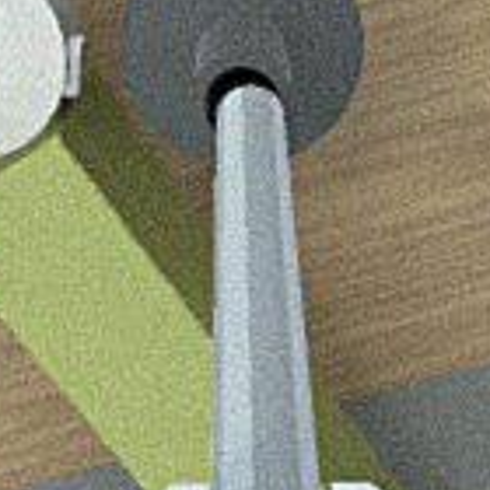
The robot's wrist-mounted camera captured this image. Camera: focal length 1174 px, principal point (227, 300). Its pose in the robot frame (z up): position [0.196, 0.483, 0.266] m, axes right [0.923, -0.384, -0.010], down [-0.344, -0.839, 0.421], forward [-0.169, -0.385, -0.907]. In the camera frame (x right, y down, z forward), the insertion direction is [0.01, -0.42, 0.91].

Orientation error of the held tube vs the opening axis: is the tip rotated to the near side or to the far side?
Near side
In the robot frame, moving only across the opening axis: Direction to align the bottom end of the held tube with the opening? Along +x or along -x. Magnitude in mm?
0 mm
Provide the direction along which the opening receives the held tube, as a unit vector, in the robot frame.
[0.00, 0.00, -1.00]
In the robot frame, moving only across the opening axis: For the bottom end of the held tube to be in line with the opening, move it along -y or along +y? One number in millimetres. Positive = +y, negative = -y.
2
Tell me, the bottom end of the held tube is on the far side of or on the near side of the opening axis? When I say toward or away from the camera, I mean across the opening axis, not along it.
Far side
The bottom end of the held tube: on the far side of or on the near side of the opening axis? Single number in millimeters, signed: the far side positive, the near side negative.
2
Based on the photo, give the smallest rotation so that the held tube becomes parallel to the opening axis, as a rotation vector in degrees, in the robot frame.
[-9, 3, 0]
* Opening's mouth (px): (242, 104)
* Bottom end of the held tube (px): (250, 117)
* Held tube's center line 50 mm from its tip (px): (258, 307)
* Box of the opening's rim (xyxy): [204, 66, 280, 141]
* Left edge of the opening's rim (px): (204, 105)
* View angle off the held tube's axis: 25.1°
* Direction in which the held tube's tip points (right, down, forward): [0.00, -0.56, 0.83]
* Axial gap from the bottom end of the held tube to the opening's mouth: 1 mm
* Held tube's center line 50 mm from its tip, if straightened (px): (254, 244)
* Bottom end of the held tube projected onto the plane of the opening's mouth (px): (250, 115)
